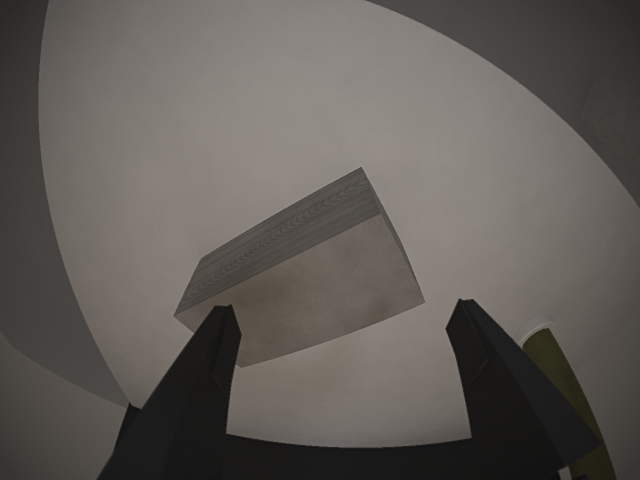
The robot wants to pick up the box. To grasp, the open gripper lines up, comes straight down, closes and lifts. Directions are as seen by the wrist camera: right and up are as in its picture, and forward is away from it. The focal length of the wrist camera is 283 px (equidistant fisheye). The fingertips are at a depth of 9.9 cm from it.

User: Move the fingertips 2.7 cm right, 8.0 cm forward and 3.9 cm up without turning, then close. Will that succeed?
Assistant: No

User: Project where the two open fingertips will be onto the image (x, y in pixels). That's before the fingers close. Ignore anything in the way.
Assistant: (314, 224) and (436, 224)

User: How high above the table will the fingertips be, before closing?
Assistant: 7.6 cm

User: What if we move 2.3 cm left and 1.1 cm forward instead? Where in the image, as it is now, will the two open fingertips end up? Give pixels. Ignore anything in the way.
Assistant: (194, 309) and (388, 310)

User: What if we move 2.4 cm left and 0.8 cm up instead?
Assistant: (179, 296) and (394, 297)

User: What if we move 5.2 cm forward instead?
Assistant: (264, 294) and (410, 291)

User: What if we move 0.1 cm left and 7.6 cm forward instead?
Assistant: (270, 287) and (398, 285)

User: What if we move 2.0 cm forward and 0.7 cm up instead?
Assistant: (249, 293) and (433, 289)

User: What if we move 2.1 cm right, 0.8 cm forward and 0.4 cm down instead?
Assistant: (296, 326) and (483, 314)

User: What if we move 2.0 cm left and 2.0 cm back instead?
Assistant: (164, 331) and (421, 334)
